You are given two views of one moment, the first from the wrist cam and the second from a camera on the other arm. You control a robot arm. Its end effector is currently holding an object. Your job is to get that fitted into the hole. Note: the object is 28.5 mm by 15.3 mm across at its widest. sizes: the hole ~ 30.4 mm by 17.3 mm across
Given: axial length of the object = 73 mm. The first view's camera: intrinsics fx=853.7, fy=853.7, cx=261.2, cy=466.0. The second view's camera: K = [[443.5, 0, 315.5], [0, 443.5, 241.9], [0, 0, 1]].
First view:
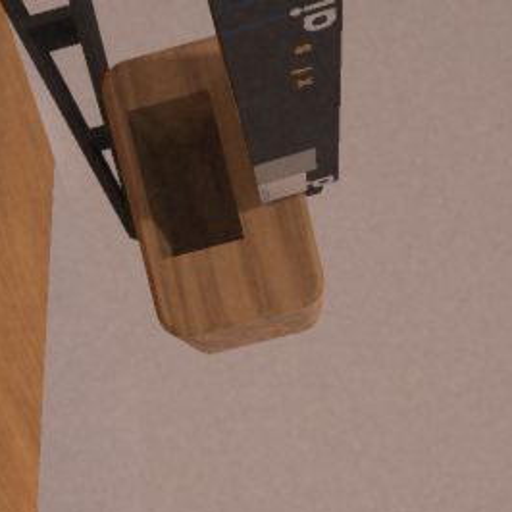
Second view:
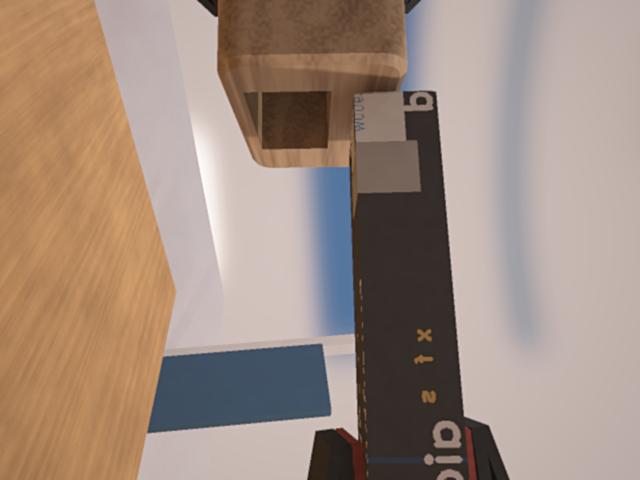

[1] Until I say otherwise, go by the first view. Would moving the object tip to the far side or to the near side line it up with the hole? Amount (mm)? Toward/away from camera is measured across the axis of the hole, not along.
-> 2.9 mm to the near side
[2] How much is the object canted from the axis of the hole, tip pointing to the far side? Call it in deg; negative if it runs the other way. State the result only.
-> -4
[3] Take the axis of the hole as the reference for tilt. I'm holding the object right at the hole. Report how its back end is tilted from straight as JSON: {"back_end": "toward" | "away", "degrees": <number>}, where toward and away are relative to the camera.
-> {"back_end": "away", "degrees": 4}
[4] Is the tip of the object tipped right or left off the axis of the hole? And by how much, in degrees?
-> 0°
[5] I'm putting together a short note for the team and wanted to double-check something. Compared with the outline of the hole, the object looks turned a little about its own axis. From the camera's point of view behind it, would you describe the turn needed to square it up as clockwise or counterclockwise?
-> Clockwise
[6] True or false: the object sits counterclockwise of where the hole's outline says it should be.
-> True.
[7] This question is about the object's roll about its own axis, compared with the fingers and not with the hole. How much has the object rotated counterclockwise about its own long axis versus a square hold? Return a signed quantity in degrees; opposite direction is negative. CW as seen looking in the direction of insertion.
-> 14
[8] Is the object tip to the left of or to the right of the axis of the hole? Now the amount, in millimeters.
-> 21.0 mm right
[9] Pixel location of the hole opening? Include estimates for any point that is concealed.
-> [185, 175]
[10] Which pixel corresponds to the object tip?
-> [281, 124]
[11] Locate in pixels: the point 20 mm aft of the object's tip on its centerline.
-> [274, 76]
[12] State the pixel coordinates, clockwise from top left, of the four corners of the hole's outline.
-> [125, 111], [208, 88], [244, 238], [162, 259]
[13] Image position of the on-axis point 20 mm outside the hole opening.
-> [168, 143]
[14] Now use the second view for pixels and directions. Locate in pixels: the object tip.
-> [386, 126]
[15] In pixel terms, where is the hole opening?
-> [291, 124]
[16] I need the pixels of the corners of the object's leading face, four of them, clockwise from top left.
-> [358, 92], [430, 90], [407, 151], [352, 153]
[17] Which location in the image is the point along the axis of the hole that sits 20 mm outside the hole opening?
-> [292, 209]
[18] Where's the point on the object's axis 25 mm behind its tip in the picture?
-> [392, 236]
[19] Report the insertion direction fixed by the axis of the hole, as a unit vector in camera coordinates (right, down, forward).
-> [-0.02, -0.99, 0.16]
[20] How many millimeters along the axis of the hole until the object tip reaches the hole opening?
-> 2.5 mm
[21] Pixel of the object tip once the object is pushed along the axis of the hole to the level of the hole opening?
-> [385, 115]
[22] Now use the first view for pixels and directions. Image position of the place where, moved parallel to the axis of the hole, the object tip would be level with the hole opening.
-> [281, 128]
